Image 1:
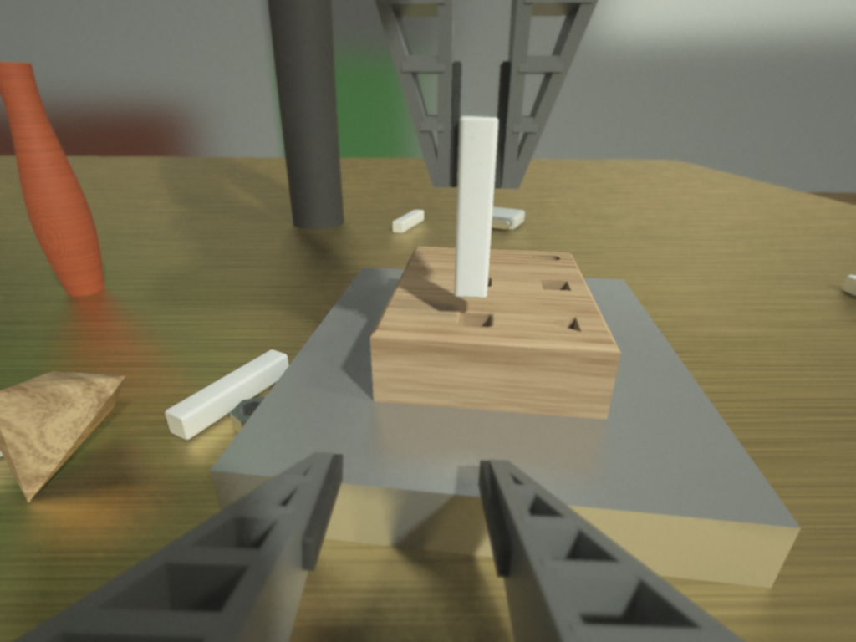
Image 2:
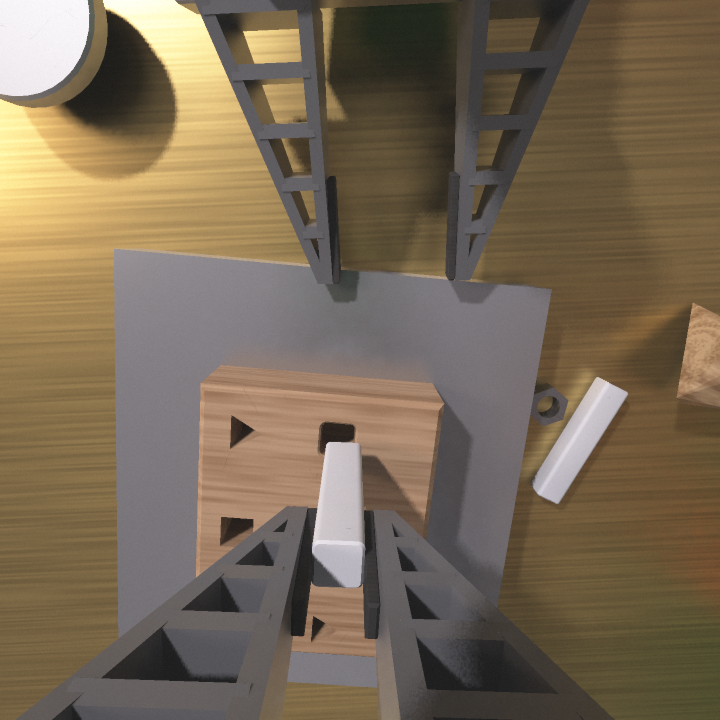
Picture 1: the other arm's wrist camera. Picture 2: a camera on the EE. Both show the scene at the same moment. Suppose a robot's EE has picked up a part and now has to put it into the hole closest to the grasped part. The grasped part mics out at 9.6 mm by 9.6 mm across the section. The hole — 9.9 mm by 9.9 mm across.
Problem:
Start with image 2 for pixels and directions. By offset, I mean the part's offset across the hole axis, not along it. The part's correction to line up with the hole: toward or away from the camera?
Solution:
Toward
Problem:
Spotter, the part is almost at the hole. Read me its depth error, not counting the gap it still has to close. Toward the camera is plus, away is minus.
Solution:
-1.9 mm
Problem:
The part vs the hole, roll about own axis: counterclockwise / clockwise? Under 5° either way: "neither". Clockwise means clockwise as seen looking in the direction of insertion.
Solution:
neither
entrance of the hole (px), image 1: (475, 318)
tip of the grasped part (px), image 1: (470, 292)
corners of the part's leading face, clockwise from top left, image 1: (456, 286), (484, 287), (485, 298), (455, 297)
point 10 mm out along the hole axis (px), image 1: (476, 287)
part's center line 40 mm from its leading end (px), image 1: (477, 150)
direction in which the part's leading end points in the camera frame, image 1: [-0.01, 0.90, 0.43]
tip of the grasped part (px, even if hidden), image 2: (343, 458)
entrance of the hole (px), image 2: (337, 440)
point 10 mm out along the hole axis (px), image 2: (336, 454)
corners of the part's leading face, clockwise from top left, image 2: (328, 442), (359, 444), (358, 473), (326, 472)
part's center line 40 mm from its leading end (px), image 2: (339, 541)
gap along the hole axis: 7.7 mm
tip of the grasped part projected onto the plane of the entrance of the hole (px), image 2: (343, 447)
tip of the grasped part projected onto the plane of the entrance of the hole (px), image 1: (469, 315)
